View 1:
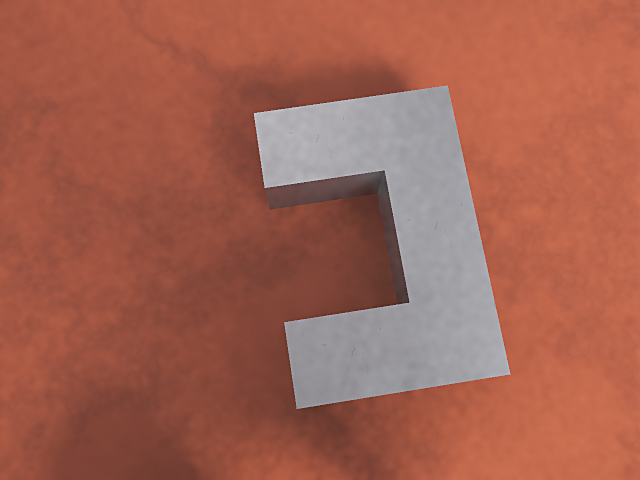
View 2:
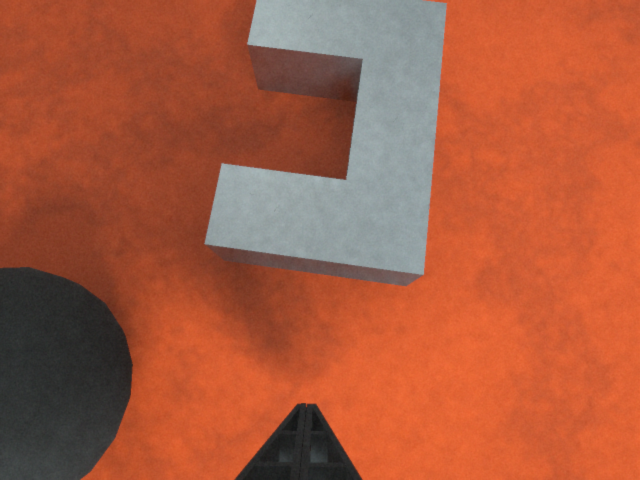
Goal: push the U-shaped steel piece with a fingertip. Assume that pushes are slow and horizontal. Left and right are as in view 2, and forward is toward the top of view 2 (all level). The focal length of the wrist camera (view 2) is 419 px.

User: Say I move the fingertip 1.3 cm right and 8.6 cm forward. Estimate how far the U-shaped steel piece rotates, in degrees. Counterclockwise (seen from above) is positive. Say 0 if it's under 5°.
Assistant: 0
